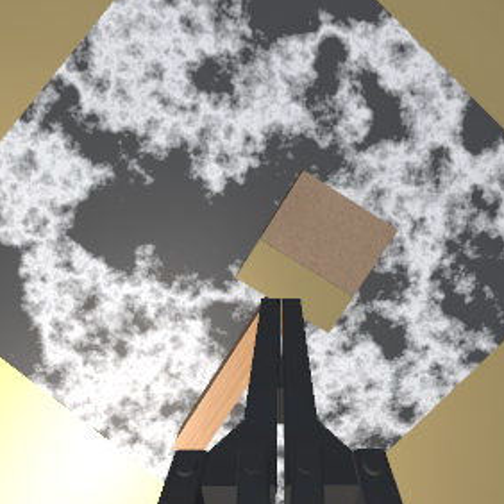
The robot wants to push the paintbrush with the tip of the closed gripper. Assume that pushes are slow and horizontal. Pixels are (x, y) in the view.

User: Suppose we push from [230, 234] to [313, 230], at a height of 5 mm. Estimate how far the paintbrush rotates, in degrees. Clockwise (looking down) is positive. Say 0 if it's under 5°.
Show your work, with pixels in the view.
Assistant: In the view, it goes mostly right.
The center of mass is at [285, 296].
The push's line passes above the center of mass.
Pushing right, above the center of mass, turns it clockwise.
Answer: 19
